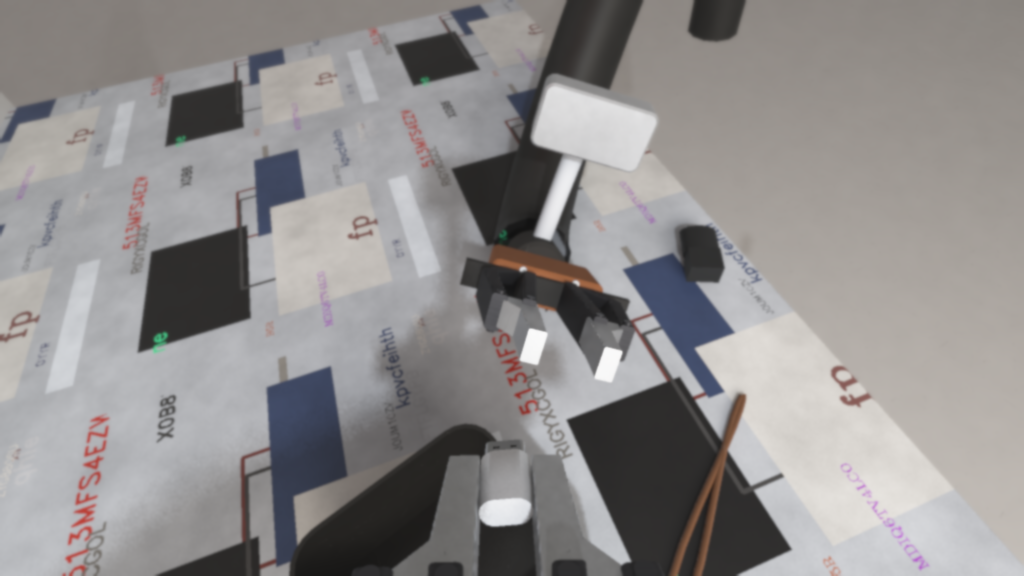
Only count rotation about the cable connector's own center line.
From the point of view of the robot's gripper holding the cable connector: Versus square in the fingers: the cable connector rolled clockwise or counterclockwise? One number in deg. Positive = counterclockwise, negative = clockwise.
5
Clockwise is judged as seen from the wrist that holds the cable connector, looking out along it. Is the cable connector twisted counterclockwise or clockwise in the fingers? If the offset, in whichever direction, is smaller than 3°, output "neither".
Counterclockwise
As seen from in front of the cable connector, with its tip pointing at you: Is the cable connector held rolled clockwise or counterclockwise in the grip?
Clockwise
